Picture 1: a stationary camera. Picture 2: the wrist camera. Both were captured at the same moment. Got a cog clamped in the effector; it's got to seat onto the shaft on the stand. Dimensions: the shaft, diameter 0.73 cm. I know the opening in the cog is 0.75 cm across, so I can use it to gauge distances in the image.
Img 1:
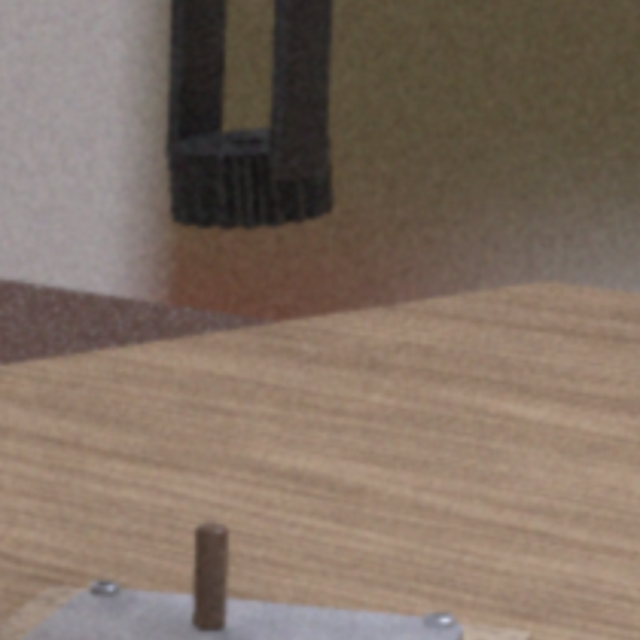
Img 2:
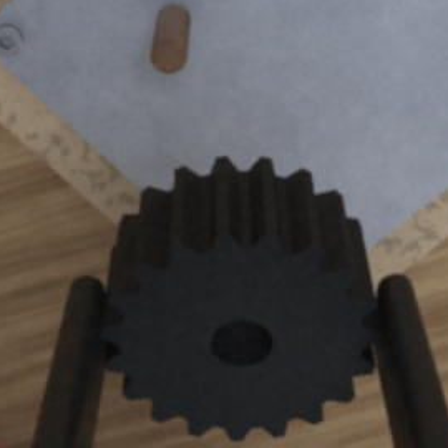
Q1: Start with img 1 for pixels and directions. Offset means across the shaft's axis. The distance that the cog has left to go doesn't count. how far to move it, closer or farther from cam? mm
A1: farther, 11 mm
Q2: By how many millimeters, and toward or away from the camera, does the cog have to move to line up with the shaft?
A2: 11 mm away from the camera.
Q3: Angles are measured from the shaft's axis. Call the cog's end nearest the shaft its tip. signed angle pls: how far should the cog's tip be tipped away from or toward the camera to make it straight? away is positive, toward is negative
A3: -5°
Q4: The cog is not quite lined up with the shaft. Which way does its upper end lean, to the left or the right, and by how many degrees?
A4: To the left, 6°
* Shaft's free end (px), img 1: (212, 526)
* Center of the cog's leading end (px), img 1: (252, 213)
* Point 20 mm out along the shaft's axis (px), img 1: (215, 434)
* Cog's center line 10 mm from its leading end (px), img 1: (249, 166)
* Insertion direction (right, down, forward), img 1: [-0.03, 0.99, 0.12]
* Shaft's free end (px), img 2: (168, 57)
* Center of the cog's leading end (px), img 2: (238, 260)
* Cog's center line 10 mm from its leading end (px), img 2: (240, 313)
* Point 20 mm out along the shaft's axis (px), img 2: (162, 99)
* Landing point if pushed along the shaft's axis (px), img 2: (235, 63)
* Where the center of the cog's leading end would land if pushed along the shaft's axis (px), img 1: (241, 539)
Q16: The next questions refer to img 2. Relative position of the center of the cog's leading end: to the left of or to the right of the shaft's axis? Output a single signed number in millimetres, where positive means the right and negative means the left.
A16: 13
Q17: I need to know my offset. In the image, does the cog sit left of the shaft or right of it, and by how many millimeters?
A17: Right of it, 13 mm
